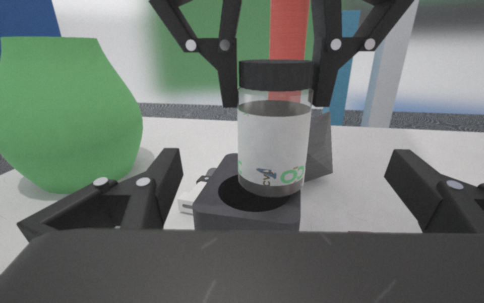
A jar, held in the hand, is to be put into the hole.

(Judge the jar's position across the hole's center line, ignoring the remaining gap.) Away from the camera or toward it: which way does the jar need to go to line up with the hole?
toward

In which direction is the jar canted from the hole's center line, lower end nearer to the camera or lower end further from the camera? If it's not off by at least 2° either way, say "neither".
neither

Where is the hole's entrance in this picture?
(254, 189)

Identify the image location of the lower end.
(270, 181)

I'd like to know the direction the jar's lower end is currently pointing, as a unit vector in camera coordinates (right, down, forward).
[0.01, 0.92, 0.39]

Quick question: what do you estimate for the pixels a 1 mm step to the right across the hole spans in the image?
1.7

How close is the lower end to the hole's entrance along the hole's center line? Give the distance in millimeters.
2.1 mm

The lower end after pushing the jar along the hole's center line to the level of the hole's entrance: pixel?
(270, 184)

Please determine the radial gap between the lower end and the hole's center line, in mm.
11.9 mm
